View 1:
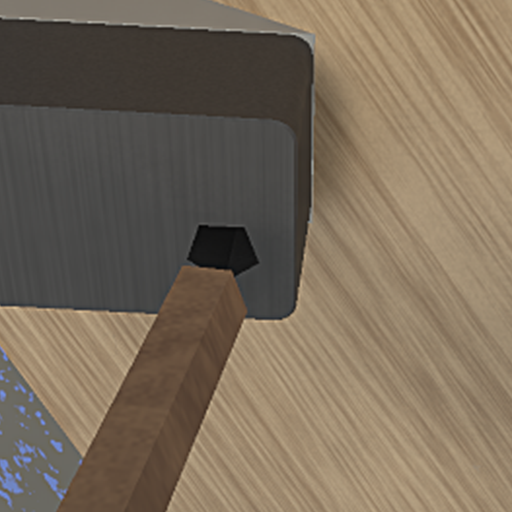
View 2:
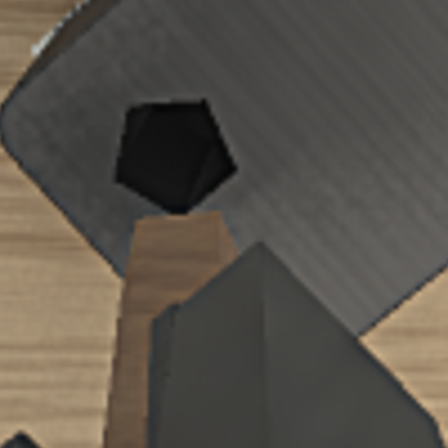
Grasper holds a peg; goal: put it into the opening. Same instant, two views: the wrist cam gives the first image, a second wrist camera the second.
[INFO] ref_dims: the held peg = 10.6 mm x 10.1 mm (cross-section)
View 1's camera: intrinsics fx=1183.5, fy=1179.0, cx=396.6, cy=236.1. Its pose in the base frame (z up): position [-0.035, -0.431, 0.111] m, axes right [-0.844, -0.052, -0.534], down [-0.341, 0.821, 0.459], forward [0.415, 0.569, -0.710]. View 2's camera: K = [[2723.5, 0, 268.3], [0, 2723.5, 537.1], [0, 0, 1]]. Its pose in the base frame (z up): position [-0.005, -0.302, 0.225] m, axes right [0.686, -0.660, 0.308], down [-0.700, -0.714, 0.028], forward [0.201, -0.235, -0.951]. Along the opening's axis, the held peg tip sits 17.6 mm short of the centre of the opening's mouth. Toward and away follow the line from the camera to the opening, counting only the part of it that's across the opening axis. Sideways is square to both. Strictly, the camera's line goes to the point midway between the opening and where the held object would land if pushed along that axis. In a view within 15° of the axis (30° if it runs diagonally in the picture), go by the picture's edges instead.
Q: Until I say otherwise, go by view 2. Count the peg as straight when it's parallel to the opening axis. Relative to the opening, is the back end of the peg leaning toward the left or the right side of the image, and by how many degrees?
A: Toward the right side, 5 degrees
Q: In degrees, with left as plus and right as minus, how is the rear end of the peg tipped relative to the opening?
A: -5°
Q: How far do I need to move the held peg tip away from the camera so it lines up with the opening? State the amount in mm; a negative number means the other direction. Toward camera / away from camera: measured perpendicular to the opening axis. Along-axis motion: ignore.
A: -3
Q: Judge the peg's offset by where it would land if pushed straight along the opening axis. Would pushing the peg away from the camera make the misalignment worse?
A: Yes
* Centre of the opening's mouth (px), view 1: (222, 251)
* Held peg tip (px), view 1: (208, 295)
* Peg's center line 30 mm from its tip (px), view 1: (138, 446)
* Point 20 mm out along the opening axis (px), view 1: (201, 337)
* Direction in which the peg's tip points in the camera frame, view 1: [0.13, -0.53, 0.84]
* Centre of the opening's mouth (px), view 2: (173, 155)
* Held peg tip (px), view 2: (184, 269)
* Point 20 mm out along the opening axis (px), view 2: (141, 221)
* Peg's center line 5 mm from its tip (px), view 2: (183, 286)
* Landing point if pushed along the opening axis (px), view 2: (208, 208)
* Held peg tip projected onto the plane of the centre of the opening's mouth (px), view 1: (227, 221)
